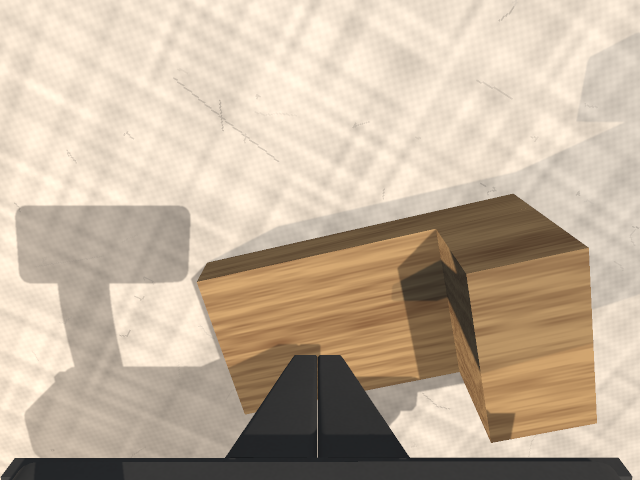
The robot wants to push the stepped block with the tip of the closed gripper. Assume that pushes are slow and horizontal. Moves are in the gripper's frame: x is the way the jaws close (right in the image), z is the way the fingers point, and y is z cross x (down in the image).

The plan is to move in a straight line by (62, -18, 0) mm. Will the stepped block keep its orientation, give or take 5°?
Yes.

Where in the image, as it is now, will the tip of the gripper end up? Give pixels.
(530, 309)

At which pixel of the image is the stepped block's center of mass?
(420, 312)

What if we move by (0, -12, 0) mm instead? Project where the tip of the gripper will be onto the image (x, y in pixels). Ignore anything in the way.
(317, 326)

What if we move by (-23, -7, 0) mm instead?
(240, 343)

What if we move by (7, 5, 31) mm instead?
(336, 324)

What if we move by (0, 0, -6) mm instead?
(317, 373)

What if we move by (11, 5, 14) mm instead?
(349, 348)

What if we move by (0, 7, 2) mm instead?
(317, 378)
